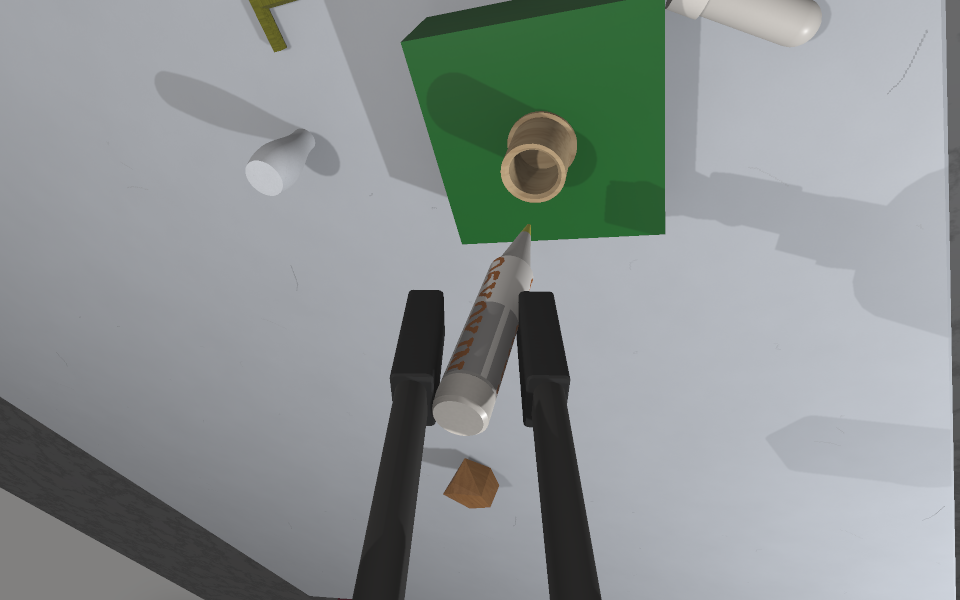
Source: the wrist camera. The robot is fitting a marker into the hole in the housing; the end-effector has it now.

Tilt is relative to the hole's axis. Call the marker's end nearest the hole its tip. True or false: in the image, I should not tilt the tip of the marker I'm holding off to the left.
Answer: False
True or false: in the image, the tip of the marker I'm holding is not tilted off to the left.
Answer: True
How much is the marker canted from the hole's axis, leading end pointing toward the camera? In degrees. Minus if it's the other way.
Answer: -4
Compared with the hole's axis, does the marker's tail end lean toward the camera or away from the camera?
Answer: toward
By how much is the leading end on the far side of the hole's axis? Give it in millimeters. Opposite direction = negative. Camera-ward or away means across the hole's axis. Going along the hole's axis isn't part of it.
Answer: -1.5
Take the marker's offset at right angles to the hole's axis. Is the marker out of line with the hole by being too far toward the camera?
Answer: Yes
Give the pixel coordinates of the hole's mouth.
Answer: [532, 174]
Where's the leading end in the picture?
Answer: [528, 225]
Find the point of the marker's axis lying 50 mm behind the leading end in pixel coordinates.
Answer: [496, 313]
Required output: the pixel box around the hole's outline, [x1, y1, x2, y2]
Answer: [508, 151, 557, 196]
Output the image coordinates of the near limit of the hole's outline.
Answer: [539, 152]
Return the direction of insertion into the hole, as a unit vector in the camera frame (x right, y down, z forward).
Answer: [0.23, -0.67, 0.71]
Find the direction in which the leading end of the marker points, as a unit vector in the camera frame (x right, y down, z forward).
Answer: [0.25, -0.61, 0.75]
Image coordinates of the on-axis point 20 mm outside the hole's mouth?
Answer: [524, 200]
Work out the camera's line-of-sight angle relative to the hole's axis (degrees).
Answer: 31°
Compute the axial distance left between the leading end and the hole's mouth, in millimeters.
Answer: 36.8 mm
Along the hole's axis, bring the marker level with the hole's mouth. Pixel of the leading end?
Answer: [543, 174]
